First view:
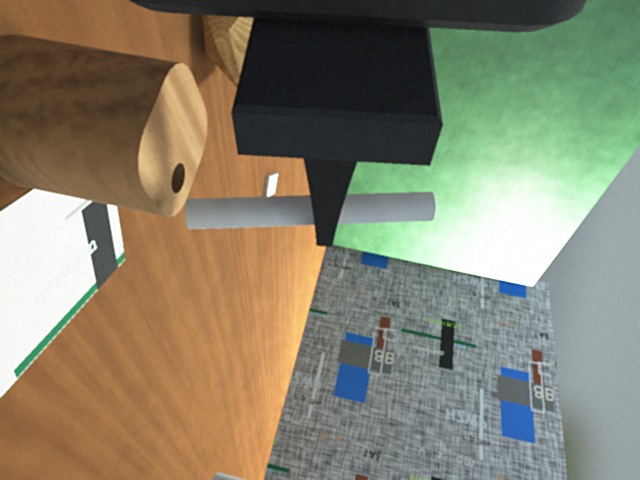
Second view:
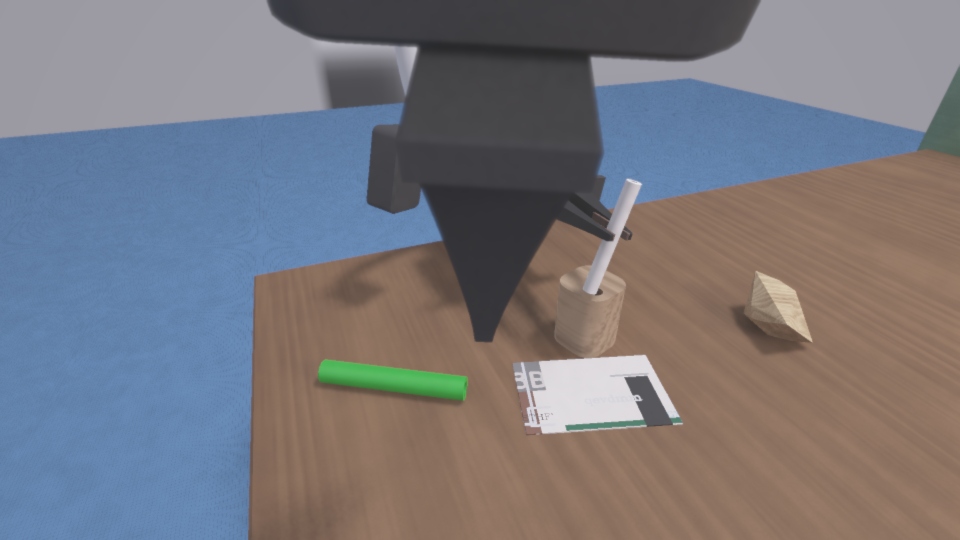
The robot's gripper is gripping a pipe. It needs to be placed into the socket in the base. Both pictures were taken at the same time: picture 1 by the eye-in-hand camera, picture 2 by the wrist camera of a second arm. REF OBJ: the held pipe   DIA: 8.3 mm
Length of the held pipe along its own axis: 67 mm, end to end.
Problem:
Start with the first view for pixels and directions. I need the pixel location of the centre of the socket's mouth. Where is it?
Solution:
(178, 178)

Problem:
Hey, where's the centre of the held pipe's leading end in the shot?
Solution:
(188, 213)

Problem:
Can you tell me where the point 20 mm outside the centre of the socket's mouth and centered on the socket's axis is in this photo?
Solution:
(248, 192)

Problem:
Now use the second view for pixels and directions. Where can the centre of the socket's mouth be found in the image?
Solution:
(595, 291)

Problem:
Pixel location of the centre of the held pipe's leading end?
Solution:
(589, 290)

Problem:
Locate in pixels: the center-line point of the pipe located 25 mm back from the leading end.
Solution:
(604, 252)

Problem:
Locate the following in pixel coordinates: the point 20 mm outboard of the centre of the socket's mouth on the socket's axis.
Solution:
(600, 263)

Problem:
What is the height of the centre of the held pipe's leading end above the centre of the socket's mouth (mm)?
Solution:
5 mm

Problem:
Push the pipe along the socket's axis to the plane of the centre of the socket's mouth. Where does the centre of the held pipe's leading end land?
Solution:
(588, 298)

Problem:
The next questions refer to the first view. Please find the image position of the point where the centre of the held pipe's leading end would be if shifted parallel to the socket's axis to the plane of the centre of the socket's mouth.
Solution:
(169, 210)

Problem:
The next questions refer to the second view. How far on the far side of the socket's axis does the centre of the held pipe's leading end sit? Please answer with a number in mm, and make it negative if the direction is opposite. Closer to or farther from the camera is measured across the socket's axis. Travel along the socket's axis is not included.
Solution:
-8

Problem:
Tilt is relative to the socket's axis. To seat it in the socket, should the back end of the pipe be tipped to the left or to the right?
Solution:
left

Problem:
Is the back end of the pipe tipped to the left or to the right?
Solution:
right

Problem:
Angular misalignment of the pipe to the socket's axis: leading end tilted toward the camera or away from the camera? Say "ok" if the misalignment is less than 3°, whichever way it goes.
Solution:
toward

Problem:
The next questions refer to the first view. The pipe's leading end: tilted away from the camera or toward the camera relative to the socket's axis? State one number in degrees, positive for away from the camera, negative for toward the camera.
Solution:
-10
